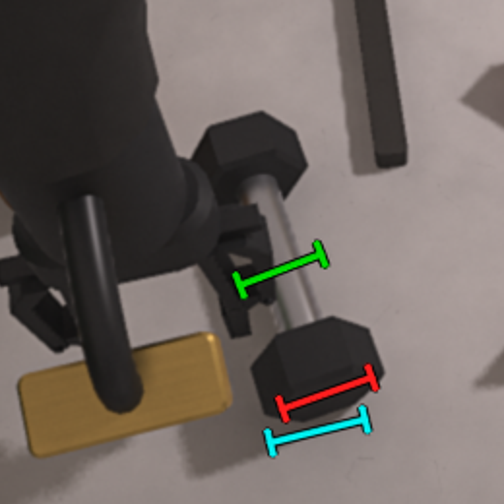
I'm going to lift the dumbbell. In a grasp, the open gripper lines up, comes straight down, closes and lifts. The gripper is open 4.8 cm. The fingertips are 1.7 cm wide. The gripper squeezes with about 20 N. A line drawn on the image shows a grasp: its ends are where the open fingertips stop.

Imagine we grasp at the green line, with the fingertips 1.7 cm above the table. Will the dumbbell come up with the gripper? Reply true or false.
true
